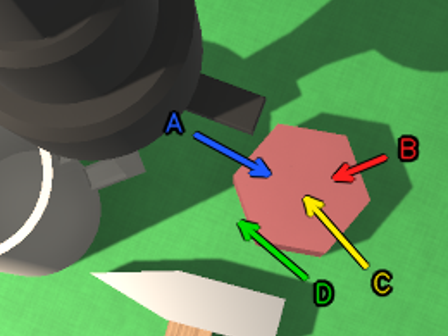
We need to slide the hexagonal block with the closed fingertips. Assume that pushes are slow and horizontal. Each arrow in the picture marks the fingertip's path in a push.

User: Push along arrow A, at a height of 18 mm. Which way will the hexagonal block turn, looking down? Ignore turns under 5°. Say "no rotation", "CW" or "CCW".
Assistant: no rotation
